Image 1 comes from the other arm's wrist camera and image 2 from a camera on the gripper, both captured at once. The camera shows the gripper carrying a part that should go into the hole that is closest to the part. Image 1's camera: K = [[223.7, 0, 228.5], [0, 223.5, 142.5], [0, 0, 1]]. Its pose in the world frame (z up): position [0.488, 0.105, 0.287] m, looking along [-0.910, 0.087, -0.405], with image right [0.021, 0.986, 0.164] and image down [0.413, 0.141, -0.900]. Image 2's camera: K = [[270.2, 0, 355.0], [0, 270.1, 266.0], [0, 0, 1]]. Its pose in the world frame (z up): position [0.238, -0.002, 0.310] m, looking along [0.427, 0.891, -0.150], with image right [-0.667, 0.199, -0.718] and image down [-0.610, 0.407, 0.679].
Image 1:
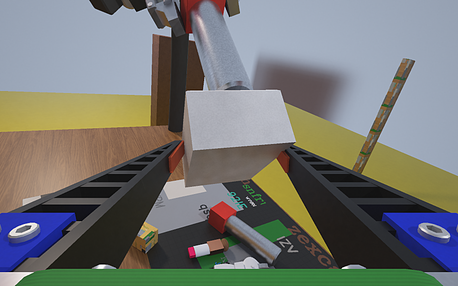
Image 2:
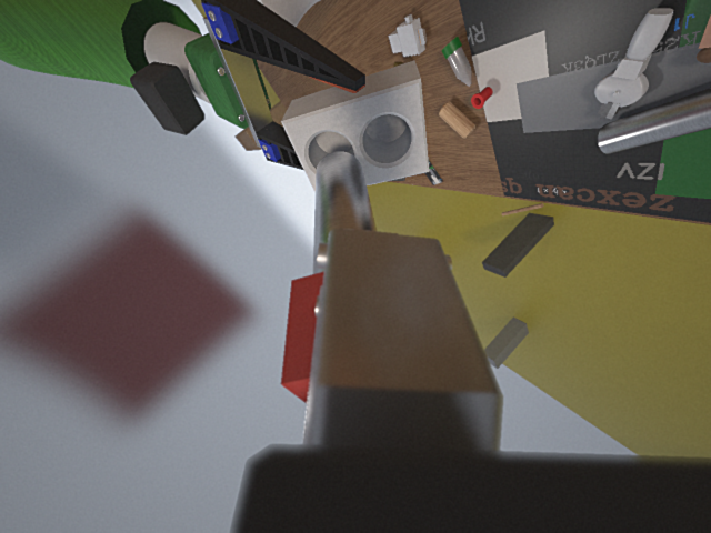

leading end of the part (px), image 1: (233, 99)
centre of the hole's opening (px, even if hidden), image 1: (227, 108)
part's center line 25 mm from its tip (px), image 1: (224, 72)
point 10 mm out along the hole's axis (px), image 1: (224, 95)
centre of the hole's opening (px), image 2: (330, 156)
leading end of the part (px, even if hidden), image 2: (339, 173)
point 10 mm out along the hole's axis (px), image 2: (329, 165)
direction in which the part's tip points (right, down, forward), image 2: [-0.09, -0.71, 0.70]
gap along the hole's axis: 9 mm
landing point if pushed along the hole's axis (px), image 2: (340, 165)
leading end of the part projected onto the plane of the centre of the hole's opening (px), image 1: (236, 111)
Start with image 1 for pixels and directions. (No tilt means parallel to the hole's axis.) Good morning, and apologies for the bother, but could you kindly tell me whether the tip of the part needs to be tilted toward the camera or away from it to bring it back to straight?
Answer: Away
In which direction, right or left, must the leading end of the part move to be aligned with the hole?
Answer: left
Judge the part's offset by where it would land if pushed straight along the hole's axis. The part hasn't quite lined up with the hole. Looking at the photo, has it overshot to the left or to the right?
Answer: It has overshot to the right.
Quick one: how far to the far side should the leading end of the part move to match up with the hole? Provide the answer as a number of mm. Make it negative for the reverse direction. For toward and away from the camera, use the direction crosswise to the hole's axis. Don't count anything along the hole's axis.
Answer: -6
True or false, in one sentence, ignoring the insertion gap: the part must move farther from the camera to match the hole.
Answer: False, it must not move farther from the camera.
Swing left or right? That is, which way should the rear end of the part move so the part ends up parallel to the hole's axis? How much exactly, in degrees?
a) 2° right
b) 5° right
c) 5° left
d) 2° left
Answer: b
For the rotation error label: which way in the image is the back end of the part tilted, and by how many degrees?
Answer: Left, 5°
